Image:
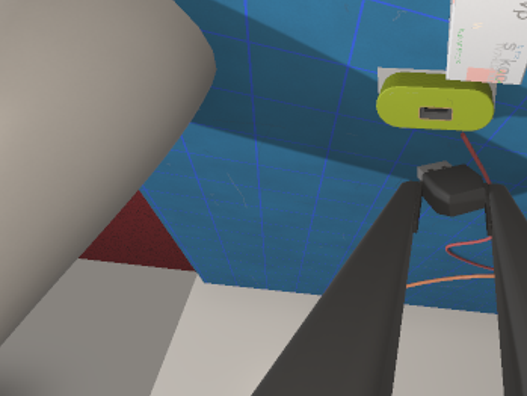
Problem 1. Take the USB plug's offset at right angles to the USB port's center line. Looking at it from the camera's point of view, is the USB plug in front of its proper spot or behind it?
behind

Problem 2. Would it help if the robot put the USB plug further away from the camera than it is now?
No

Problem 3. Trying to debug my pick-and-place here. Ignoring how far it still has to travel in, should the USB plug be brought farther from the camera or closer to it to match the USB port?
Closer

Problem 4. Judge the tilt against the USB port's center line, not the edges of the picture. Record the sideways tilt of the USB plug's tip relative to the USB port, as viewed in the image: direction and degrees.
Left, 24°

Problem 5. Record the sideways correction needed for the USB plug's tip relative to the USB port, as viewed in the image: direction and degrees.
Right, 24°

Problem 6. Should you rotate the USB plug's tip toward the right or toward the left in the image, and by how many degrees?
Toward the right, 24°

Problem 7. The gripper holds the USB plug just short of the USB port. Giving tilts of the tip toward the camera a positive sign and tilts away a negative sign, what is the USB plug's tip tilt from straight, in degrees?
-20°
